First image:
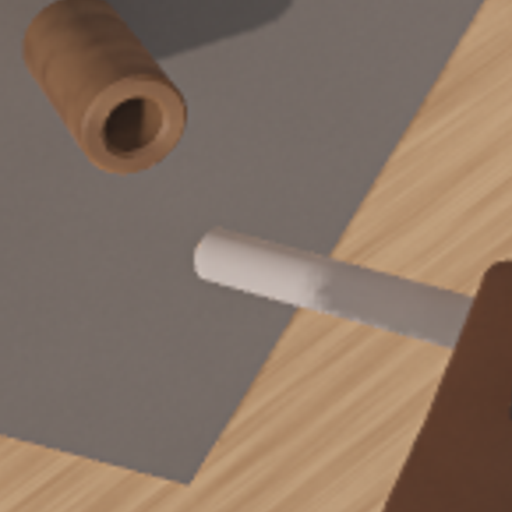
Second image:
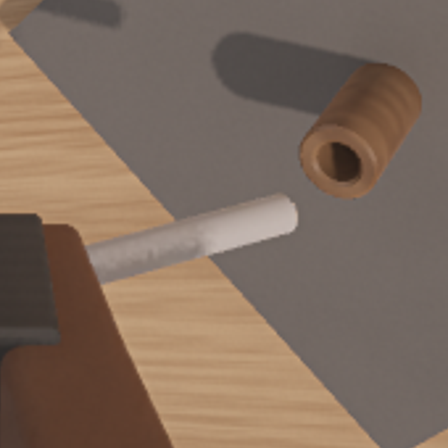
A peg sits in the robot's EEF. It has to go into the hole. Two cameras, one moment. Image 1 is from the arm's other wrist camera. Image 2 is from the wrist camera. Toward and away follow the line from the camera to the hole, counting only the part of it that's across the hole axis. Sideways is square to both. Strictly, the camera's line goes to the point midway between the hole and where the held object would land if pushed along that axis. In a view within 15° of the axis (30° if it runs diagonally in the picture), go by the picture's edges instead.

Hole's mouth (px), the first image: [135, 126]
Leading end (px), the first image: [205, 251]
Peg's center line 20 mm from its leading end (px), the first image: [413, 309]
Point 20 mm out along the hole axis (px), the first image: [214, 233]
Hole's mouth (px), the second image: [337, 163]
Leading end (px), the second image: [289, 211]
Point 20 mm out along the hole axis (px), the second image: [278, 246]
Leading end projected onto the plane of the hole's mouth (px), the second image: [340, 141]
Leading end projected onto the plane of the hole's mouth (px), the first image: [137, 157]
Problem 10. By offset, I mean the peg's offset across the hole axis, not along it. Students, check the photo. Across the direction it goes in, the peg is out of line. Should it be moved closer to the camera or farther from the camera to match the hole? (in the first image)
Closer
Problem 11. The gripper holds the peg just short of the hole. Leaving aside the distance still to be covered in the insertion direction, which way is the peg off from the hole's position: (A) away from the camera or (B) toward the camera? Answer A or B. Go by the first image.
A
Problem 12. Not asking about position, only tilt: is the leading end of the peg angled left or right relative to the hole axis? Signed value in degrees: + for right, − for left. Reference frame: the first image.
-30
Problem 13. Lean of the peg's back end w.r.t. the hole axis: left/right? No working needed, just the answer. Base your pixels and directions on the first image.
Right
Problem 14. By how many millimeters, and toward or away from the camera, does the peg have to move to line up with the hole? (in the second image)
2.9 mm away from the camera.
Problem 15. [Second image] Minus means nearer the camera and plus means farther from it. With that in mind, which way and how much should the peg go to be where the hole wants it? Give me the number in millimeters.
+2.9 mm
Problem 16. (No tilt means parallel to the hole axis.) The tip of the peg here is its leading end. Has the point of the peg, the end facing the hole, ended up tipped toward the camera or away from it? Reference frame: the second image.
Toward the camera
